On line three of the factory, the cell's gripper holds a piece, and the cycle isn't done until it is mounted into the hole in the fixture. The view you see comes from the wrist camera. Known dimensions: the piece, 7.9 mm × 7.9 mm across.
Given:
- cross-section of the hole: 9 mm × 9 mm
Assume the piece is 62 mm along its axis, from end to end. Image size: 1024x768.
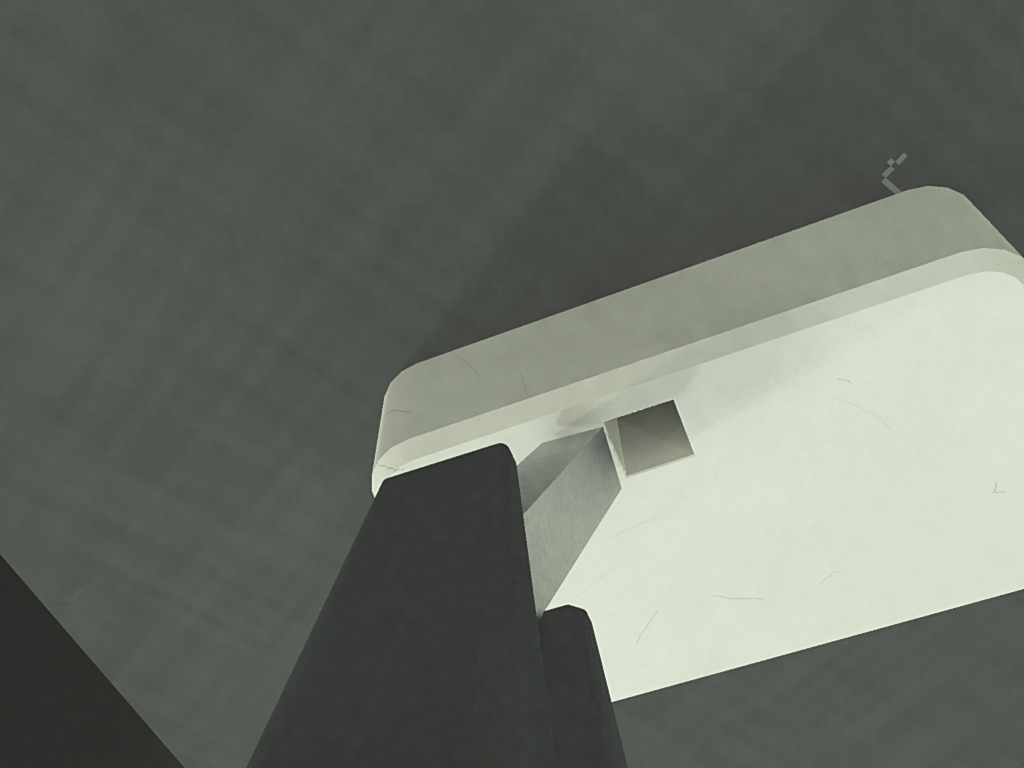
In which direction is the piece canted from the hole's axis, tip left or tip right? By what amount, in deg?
right, 11 degrees
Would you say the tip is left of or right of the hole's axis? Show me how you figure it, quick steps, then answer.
Tip at (582, 464), hole at (649, 439)
Gap along the axis ≈ 3.2 mm
Pushed straight in, it lands at (580, 449)
Its miss has a component of 69.6 px left
Scale that way ≈ 8.05 px/mm
Offset = 69.6 / 8.05 = 8.6 mm
So: left
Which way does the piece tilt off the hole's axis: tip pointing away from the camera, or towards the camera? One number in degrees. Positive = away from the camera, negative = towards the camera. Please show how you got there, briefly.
Tip at (582, 464)
20 mm back along its center line: (546, 507)
If it were straight, that would be at (595, 578)
The difference has a component of 62.6 px towards the camera
At about 7.17 px/mm, that's 62.6 / 7.17 = 8.7 mm
Its rear end leans asin(8.7 / 20) = 26° that way, so its tip points away from the camera
So: 26
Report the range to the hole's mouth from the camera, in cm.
13.2 cm
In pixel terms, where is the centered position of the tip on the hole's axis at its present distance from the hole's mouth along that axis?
(652, 454)
